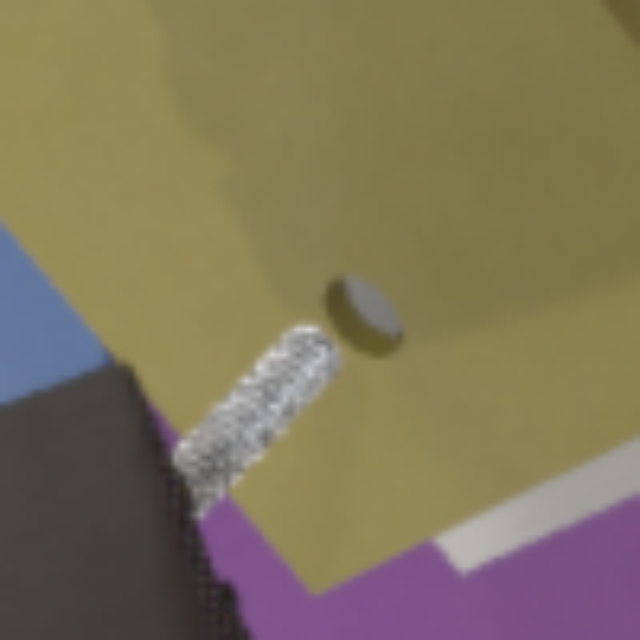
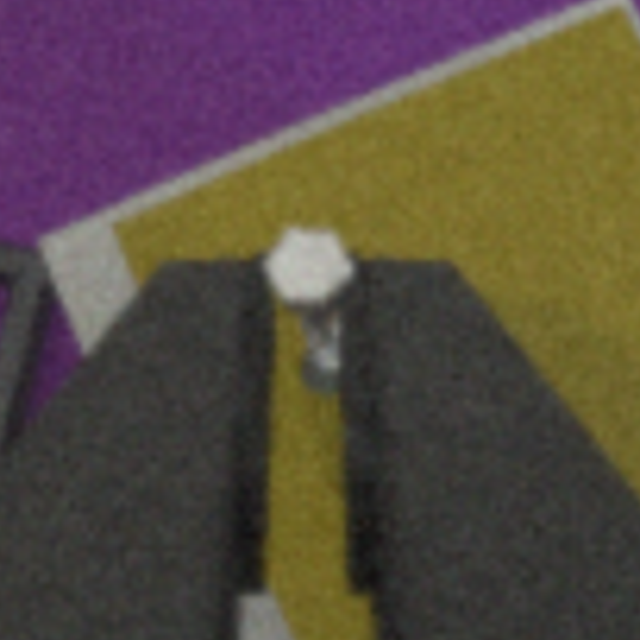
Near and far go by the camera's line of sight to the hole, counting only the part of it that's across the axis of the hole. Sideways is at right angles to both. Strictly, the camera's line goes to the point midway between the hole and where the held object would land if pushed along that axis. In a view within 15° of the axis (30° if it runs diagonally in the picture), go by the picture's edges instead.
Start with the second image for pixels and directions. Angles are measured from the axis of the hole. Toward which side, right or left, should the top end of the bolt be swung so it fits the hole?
right
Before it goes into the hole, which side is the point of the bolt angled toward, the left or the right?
It's angled toward the right.
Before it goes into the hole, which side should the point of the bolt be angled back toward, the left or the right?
It should be angled back toward the left.
